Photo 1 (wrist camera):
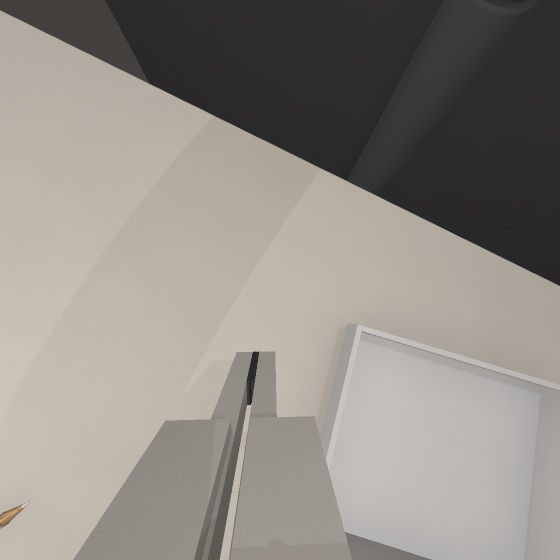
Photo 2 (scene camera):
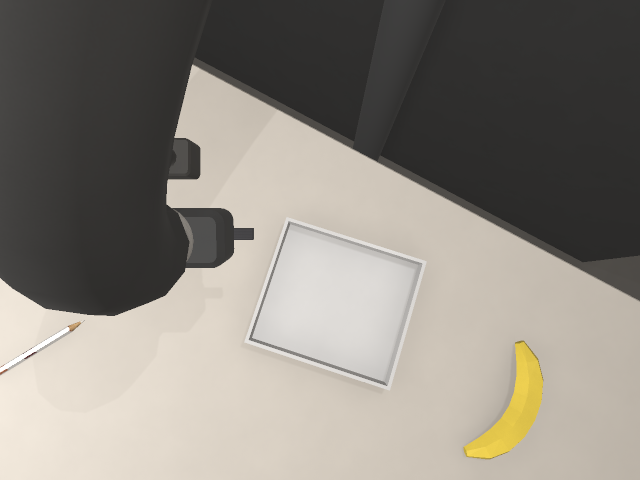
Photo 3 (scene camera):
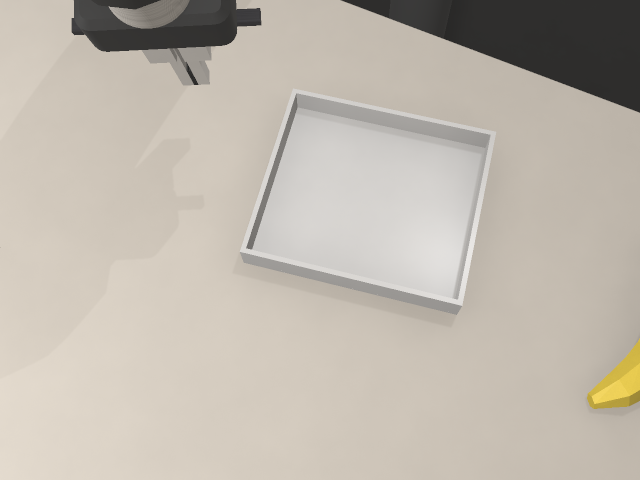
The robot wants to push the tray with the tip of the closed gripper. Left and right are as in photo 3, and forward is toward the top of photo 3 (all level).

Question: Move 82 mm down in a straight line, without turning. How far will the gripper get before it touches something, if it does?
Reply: About 70 mm
